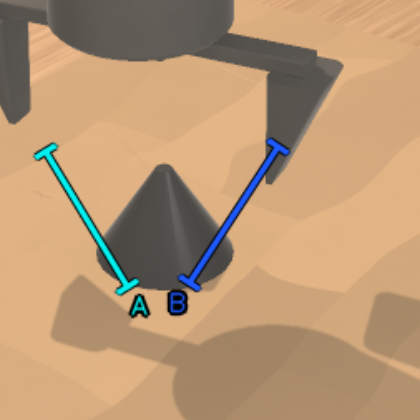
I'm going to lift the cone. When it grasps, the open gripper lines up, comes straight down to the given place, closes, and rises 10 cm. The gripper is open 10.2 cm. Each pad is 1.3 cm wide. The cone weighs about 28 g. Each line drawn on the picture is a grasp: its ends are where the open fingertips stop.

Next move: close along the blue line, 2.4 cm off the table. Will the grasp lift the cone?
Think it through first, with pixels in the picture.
Open fingertips: [189, 282] and [278, 146]
Way in: clear.
Between the pads: nothing. They close 1.0 cm to the side of it.
Answer: No.
